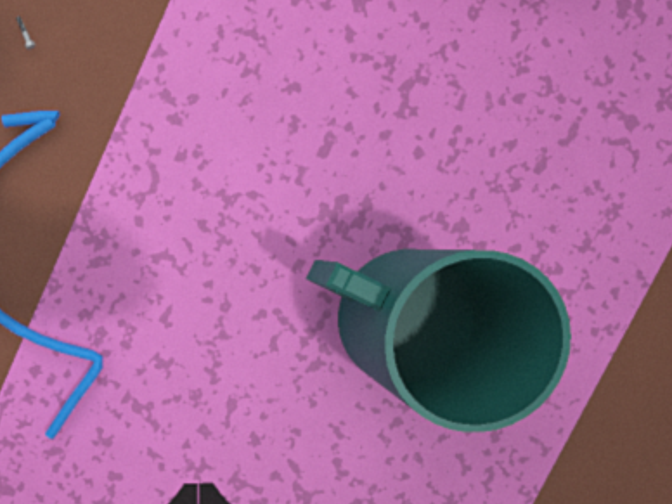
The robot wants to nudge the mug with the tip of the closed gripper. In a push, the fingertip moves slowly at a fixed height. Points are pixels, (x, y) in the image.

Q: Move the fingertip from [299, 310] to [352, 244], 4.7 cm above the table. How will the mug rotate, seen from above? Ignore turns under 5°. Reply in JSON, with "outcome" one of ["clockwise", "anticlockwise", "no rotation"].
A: {"outcome": "clockwise"}

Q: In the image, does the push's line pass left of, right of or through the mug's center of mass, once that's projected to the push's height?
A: Left of it
